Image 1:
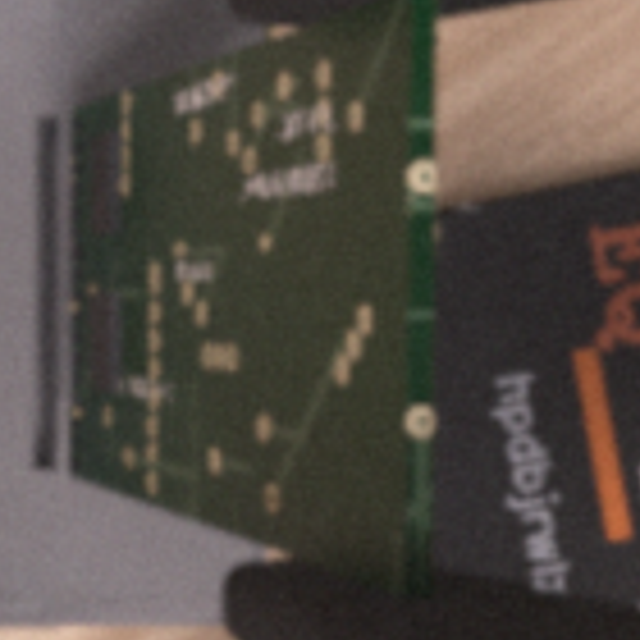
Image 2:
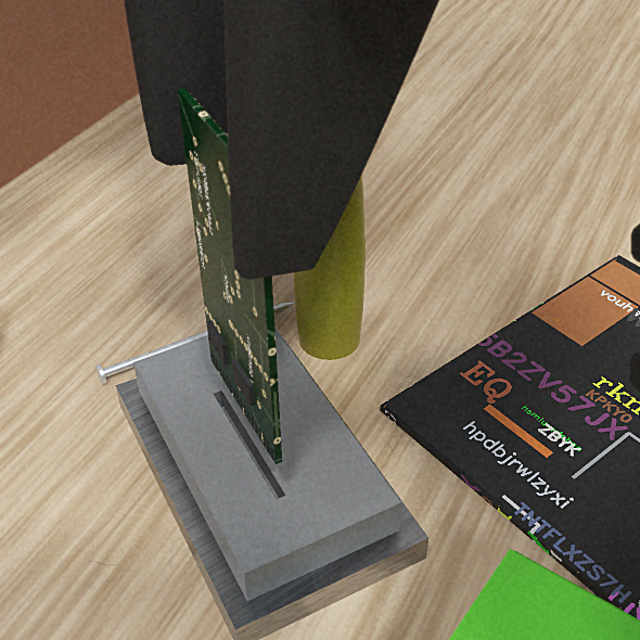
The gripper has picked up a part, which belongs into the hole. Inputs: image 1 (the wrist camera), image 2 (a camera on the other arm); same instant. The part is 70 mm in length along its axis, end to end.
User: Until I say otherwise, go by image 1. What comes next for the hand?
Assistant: It's lined up and straight, so slide it straight in.
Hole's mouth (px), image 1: x=47, y=292
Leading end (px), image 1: x=78, y=292
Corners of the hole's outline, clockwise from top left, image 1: x=38, y=116, x=59, y=116, x=56, y=468, x=35, y=468
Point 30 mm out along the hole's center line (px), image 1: x=141, y=293
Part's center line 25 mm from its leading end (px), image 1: x=164, y=293
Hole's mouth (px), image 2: x=247, y=440
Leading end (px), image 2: x=244, y=408
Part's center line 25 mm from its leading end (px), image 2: x=236, y=325
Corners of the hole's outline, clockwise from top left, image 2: x=213, y=392, x=221, y=389, x=285, y=494, x=276, y=498
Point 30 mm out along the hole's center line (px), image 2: x=238, y=346
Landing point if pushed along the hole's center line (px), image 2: x=247, y=440
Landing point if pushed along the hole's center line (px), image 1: x=47, y=292
